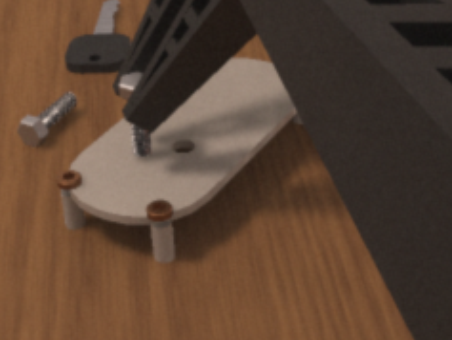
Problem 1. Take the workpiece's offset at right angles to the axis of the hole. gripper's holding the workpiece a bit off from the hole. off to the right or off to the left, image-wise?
to the left
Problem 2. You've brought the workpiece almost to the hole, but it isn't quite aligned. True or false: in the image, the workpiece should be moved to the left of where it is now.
False
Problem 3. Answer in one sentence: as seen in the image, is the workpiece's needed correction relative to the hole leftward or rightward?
Its needed correction is rightward.
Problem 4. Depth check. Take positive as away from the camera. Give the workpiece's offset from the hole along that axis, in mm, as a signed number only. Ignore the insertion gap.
-2.8
